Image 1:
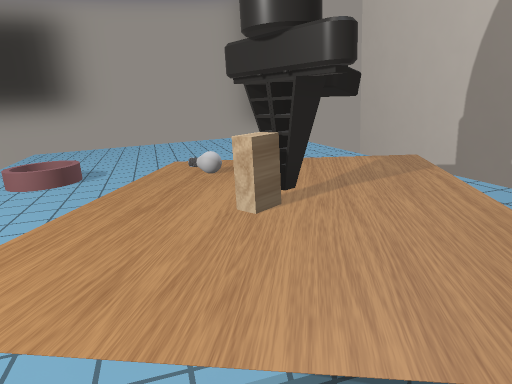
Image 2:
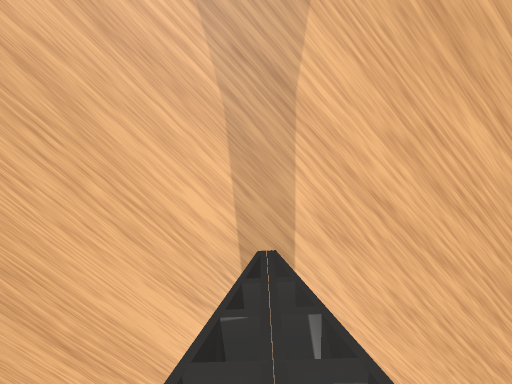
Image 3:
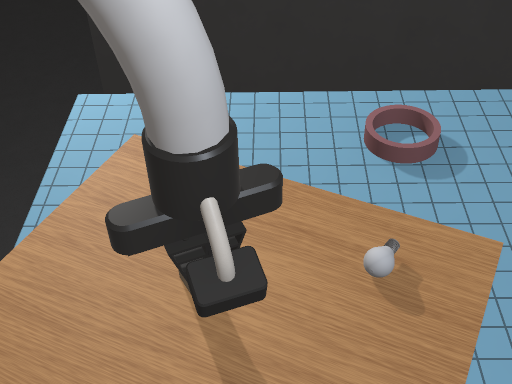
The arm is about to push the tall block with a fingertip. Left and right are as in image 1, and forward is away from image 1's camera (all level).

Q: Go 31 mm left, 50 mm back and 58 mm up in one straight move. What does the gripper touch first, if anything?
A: The tall block
